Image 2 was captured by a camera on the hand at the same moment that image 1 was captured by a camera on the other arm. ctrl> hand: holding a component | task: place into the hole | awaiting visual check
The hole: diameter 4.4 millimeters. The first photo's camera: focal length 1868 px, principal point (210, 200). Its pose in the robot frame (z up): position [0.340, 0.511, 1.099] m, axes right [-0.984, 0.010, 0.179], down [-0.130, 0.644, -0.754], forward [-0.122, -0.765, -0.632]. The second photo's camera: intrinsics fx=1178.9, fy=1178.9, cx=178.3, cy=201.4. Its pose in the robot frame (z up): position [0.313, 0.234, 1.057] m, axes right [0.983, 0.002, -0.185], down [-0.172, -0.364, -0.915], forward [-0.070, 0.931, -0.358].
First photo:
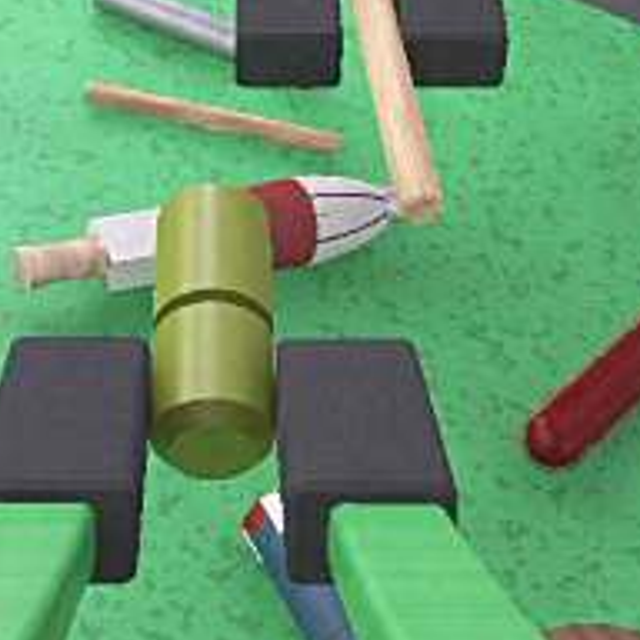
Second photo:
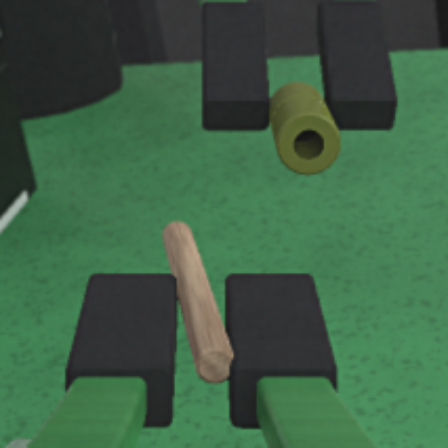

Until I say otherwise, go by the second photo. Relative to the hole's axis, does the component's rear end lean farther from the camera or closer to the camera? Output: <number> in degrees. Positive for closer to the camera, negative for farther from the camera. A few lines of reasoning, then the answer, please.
Leading end at (176, 235)
30 mm back along its center line: (199, 310)
If it were straight, that would be at (171, 319)
The difference has a component of 5.3 px closer to the camera
At about 8.26 px/mm, that's 5.3 / 8.26 = 0.6 mm
Its rear end leans asin(0.6 / 30) = 1° that way, so its leading end points farther from the camera
=> +1
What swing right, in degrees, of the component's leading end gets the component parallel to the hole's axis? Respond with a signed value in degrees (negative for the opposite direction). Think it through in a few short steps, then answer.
Leading end at (176, 235)
30 mm back along its center line: (199, 310)
If it were straight, that would be at (171, 319)
The difference has a component of 28.2 px right
At about 8.86 px/mm, that's 28.2 / 8.86 = 3.2 mm
Its rear end leans asin(3.2 / 30) = 6° that way, so its leading end points left
=> +6
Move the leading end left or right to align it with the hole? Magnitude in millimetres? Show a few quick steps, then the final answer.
Leading end at (176, 235), hole at (308, 144)
Gap along the axis ≈ 11.0 mm
Pushed straight in, it lands at (178, 211)
Its miss has a component of 137.9 px left
Scale that way ≈ 6.92 px/mm
Offset = 137.9 / 6.92 = 19.9 mm
=> 19.9 mm right
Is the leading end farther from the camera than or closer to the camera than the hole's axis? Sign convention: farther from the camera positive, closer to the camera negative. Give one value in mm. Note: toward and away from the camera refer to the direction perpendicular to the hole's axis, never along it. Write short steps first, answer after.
The second photo: leading end at (176, 235), hole at (308, 144)
The first photo: leading end at (421, 212), hole at (213, 220)
Let g be the gap along the axis, d the offset away from the second photo's camera, and s the offset to the right in the second photo
s ≈ -19.9 mm
In the second photo it looks 5.5 mm out along the axis: 0.26 g + 0.94 d + 0.22 s = 5.5
In the first photo it looks 0.8 mm out along the axis: 0.71 g - 0.7 d + 0.09 s = 0.8
Solving: g = 11.0 mm, d = 7.5 mm
=> +7.5
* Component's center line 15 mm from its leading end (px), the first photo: (394, 98)
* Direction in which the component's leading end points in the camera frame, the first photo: [0.10, 0.72, -0.68]
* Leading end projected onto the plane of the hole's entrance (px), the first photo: (431, 303)
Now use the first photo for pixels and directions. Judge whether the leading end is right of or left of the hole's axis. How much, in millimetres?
17.9 mm right
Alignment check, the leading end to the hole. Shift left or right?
Left
